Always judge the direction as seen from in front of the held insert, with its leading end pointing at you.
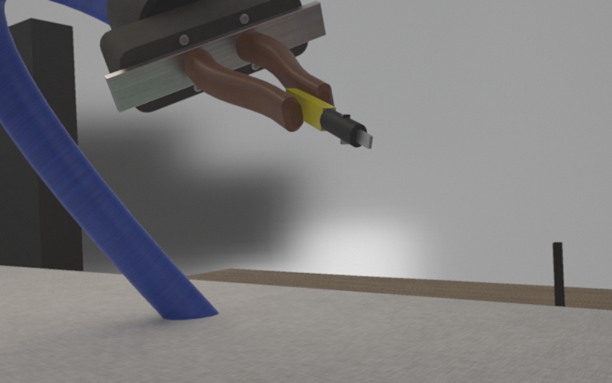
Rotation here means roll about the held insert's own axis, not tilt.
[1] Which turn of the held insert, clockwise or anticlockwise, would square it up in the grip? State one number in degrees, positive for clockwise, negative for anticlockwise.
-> -20
